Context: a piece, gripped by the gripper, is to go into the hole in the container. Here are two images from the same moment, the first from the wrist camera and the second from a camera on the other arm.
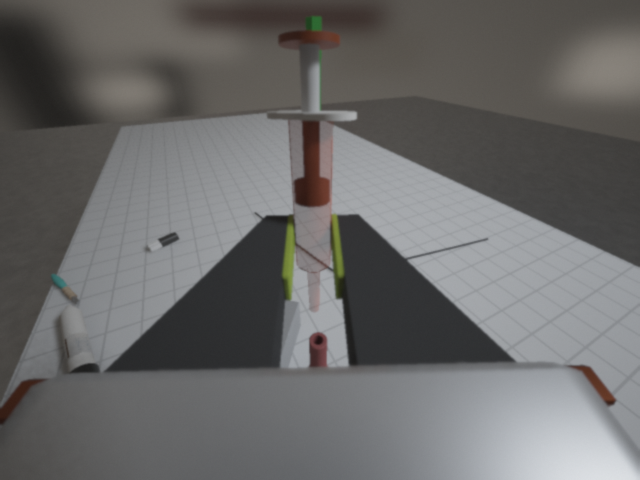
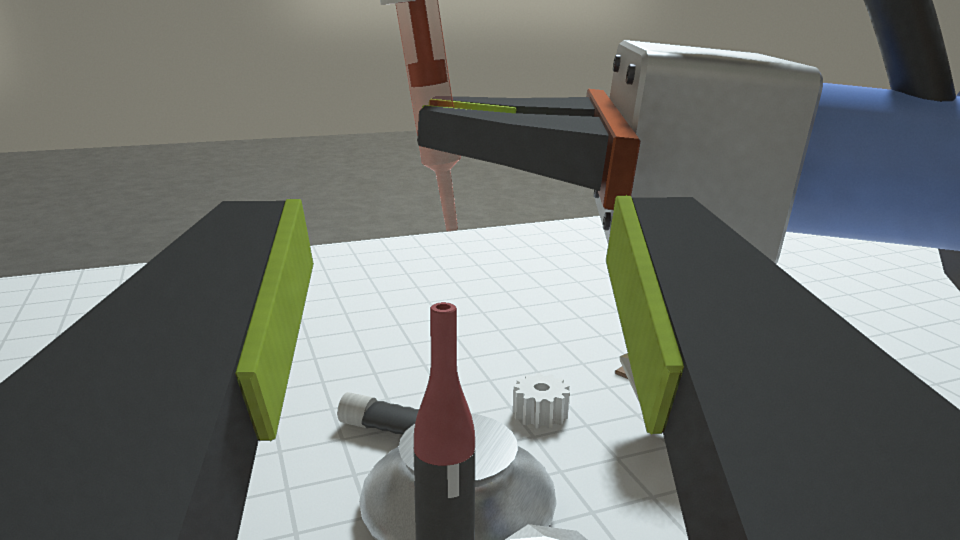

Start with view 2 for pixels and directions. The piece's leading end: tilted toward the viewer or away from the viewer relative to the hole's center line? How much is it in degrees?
toward, 1 deg
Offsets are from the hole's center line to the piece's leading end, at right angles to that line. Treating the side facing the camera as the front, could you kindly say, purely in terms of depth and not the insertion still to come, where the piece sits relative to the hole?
In front of it
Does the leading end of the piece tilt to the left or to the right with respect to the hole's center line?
right
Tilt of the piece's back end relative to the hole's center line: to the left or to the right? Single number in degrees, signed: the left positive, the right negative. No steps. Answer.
8
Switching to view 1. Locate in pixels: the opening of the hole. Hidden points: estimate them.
(318, 340)
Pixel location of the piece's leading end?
(314, 309)
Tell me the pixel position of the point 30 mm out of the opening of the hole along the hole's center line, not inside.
(318, 295)
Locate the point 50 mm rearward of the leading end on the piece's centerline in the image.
(311, 178)
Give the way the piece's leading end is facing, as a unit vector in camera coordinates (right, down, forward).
[0.00, 0.87, 0.49]
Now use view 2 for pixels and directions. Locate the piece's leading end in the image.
(452, 229)
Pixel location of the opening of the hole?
(443, 306)
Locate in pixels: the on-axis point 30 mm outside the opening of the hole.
(442, 216)
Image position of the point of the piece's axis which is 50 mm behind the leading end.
(425, 59)
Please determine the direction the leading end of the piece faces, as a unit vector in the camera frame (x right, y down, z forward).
[0.13, 0.93, 0.34]
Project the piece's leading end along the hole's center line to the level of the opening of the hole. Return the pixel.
(452, 309)
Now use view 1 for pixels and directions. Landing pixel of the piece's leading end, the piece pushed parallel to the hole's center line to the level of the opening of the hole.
(314, 346)
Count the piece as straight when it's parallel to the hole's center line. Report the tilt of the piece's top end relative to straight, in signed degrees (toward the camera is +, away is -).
-8°
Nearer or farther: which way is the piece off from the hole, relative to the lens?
Nearer
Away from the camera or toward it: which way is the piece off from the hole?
toward
